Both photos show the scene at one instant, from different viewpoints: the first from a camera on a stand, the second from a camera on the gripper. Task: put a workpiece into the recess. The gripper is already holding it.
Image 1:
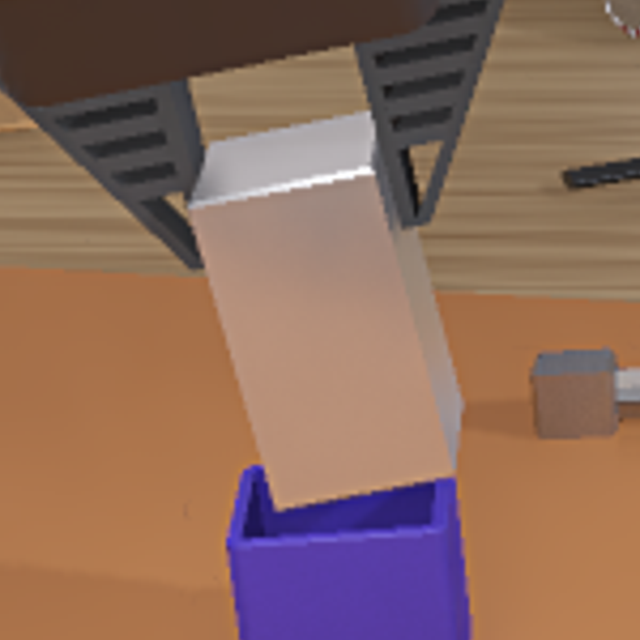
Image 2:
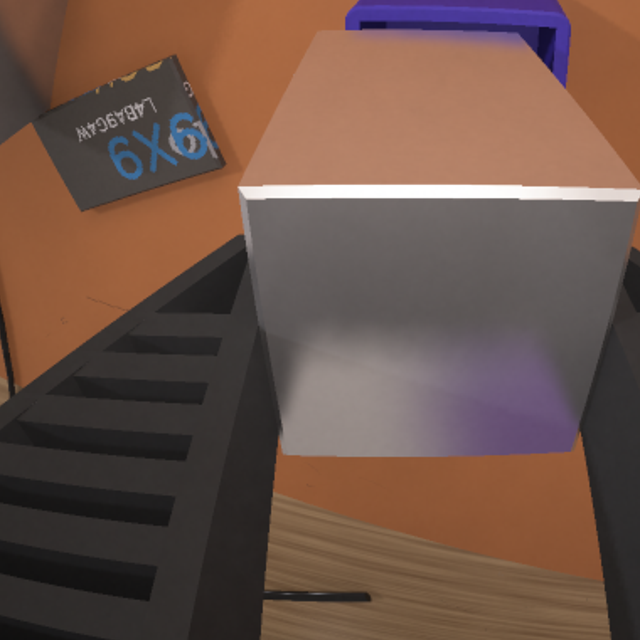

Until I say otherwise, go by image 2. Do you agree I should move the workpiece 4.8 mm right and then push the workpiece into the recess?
No. Tilt the workpiece's rear end 7.3° left and 3.5° away from the camera, pivoting on its tip. Then make that move, and guide it straight in.
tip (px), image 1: (372, 459)
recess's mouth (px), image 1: (341, 496)
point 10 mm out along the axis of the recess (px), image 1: (333, 426)
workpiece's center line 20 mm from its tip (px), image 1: (334, 321)
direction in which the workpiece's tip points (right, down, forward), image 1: [0.19, 0.86, 0.48]
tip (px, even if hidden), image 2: (416, 120)
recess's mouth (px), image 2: (455, 112)
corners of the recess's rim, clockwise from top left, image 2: (359, 20), (556, 27), (539, 198), (367, 188)
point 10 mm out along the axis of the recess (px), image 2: (451, 142)
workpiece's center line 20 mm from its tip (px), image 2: (423, 191)
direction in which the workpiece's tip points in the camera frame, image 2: [0.00, -0.57, 0.82]
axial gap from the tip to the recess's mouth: 5.3 mm
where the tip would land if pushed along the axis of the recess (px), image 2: (420, 105)
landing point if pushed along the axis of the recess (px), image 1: (376, 496)
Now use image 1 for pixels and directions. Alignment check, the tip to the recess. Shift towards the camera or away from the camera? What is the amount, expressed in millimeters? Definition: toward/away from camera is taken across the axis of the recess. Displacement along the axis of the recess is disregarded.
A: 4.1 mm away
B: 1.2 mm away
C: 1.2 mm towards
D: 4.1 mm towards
B
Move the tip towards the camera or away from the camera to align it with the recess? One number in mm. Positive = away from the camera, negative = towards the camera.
+1.2
